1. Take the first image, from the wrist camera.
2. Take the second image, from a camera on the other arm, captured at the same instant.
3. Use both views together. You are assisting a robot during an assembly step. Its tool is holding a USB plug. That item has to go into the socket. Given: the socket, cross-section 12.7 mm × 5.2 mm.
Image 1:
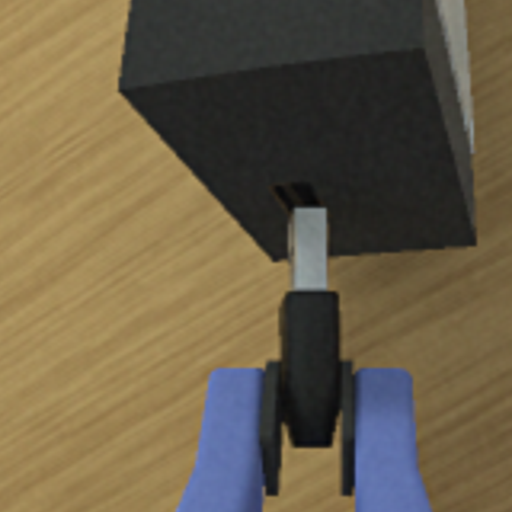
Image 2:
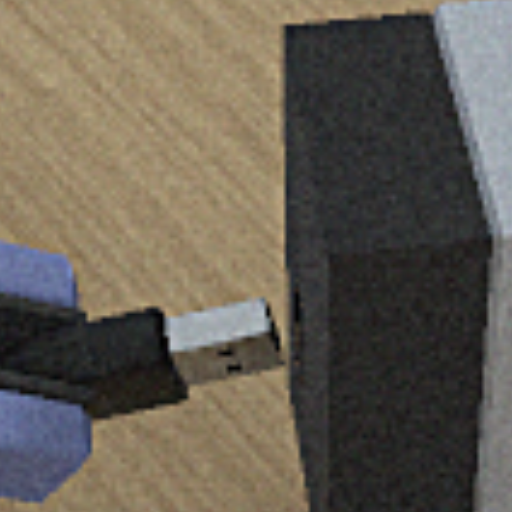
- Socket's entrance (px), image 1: (300,202)
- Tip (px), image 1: (306,215)
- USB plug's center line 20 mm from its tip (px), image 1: (308,354)
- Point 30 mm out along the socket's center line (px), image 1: (297,403)
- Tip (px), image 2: (275,332)
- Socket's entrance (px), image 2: (299,330)
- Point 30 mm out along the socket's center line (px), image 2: (43,358)
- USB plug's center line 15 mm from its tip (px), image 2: (149,359)
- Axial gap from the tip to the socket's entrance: 3.0 mm
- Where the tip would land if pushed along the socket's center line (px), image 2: (300,329)
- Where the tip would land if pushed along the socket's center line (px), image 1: (307,196)
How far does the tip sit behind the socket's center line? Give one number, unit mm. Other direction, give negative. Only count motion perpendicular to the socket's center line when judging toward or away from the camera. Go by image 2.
-2.2
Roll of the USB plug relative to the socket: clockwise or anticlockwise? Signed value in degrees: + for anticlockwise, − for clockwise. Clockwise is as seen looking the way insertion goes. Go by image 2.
-21
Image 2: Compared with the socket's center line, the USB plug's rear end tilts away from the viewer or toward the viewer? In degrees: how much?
Away, 8°
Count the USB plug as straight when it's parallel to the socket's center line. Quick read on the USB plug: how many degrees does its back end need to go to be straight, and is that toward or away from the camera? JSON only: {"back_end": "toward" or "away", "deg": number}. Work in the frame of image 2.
{"back_end": "toward", "deg": 8}
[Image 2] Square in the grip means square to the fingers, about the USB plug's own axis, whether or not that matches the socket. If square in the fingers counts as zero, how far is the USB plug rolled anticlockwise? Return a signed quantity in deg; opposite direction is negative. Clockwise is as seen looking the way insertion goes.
-8
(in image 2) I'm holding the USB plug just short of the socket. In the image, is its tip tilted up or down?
Up
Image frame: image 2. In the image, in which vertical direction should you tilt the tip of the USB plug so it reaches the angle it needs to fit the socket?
Down
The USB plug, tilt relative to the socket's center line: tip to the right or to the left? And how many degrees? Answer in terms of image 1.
Left, 2°
